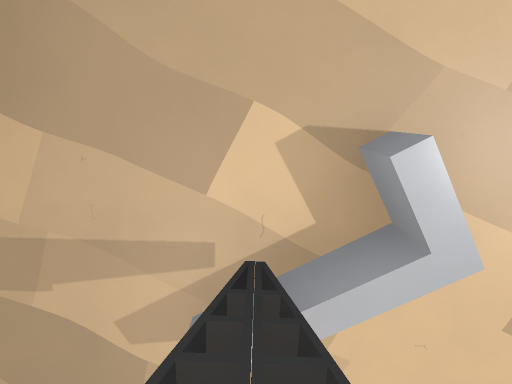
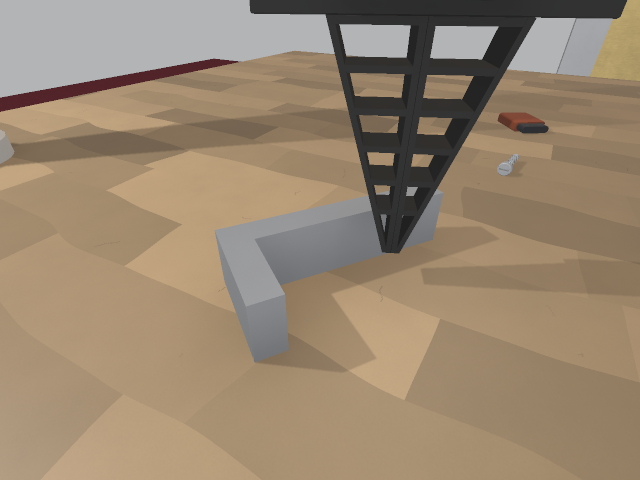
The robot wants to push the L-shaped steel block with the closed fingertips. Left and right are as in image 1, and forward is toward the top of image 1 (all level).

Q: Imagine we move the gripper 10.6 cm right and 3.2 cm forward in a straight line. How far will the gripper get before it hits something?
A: About 3.3 cm
